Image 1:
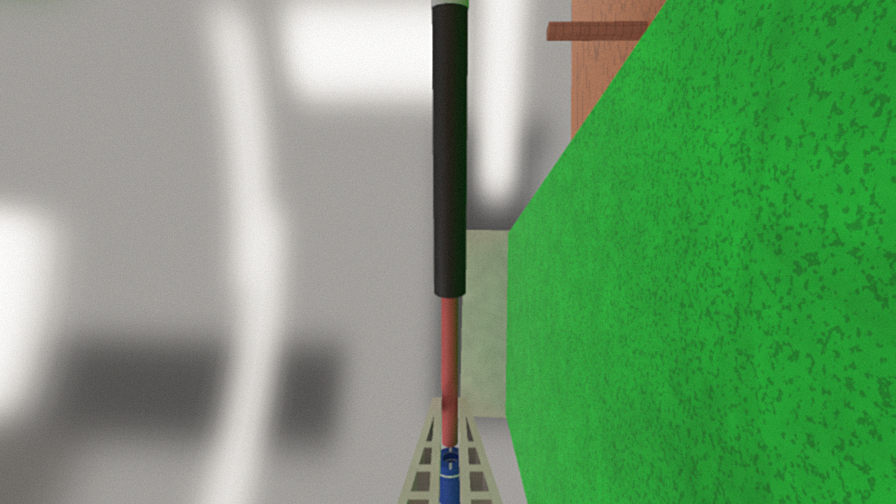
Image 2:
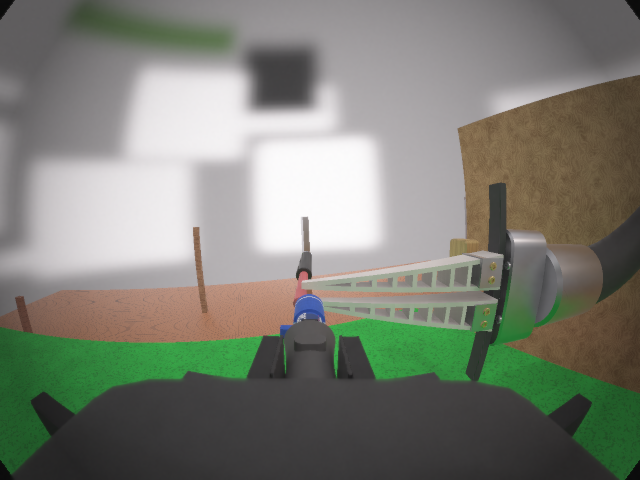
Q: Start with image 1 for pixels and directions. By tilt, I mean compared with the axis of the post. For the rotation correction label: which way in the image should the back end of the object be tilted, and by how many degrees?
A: Left, 4°

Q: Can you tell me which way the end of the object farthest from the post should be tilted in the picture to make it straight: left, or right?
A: Left

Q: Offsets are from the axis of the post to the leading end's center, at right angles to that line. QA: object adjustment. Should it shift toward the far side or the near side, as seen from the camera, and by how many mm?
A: Far side, 5 mm

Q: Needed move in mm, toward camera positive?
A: -5 mm
